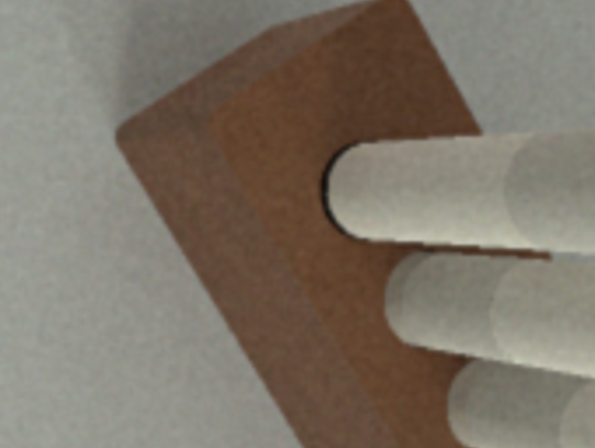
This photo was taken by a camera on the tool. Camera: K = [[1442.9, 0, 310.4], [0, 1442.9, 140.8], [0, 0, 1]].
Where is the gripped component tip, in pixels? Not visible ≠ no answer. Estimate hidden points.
[367, 191]
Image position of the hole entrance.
[364, 190]
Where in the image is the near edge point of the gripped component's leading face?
[329, 191]
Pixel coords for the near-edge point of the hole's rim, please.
[319, 191]
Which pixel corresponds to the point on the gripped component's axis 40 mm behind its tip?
[530, 190]
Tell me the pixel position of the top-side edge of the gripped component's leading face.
[367, 148]
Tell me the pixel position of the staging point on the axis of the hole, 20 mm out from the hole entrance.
[437, 189]
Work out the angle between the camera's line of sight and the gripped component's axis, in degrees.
27.1°
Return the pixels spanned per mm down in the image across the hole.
7.3
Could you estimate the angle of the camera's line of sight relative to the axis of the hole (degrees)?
27.0°
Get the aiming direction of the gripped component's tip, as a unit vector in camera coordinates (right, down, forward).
[-0.42, 0.03, 0.91]
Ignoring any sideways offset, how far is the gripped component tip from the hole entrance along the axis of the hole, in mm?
0.9 mm
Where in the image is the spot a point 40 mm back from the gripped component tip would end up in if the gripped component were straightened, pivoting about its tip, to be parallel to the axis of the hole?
[530, 188]
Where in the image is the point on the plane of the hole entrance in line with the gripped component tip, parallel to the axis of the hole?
[365, 191]
